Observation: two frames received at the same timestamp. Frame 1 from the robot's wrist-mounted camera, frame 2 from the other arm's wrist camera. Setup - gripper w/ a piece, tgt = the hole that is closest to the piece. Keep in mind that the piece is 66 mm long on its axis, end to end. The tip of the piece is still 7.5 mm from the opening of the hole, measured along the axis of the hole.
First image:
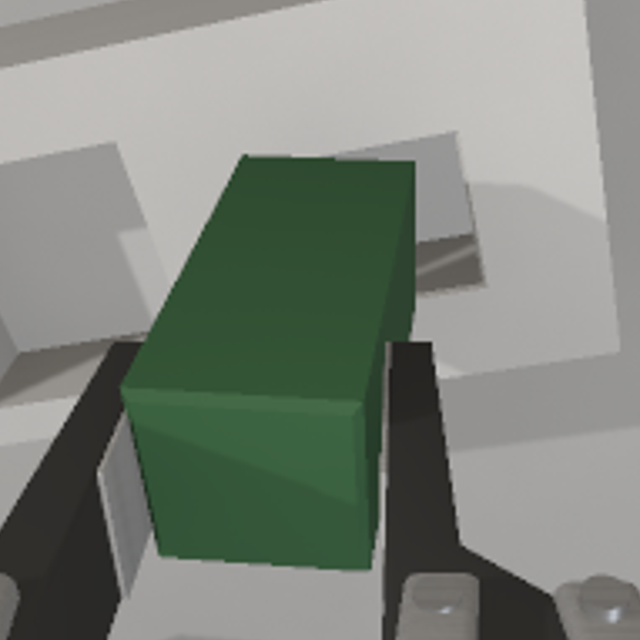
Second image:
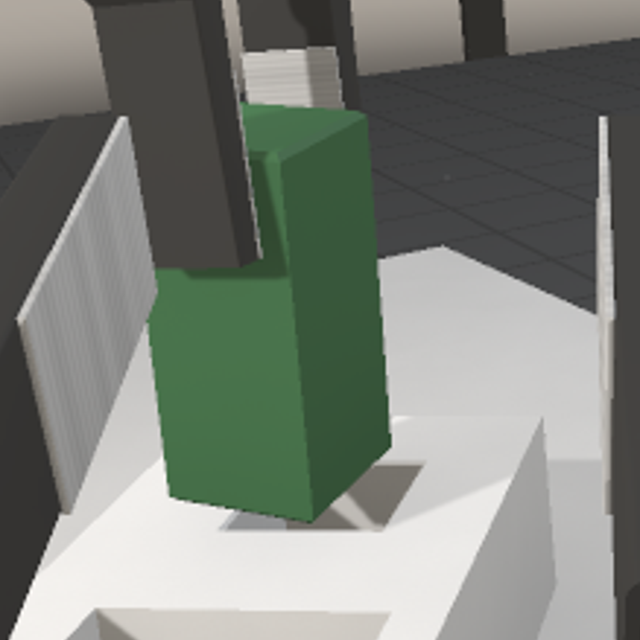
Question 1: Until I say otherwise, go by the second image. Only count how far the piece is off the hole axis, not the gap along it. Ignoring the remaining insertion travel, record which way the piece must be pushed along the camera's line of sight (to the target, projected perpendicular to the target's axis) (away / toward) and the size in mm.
Away, 7 mm
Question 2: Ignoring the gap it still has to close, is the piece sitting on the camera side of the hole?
Yes
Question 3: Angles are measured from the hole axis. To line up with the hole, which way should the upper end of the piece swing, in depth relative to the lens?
Away from the lens
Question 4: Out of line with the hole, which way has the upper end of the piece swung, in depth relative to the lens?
Toward the lens
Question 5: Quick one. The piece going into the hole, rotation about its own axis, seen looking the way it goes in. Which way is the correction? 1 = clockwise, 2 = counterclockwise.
2
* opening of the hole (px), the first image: (390, 227)
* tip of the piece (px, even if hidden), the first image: (333, 232)
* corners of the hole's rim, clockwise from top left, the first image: (290, 166), (455, 135), (482, 284), (331, 309)
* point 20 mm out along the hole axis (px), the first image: (383, 278)
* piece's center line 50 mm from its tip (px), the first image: (277, 409)
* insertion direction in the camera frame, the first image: [0.04, -0.57, 0.82]
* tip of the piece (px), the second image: (284, 476)
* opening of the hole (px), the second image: (326, 494)
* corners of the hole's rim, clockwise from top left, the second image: (278, 462), (422, 462), (380, 529), (222, 528)
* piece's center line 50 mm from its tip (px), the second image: (258, 217)
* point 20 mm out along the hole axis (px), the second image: (314, 394)
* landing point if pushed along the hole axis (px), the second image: (288, 514)
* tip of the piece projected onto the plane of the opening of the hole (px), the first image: (337, 214)
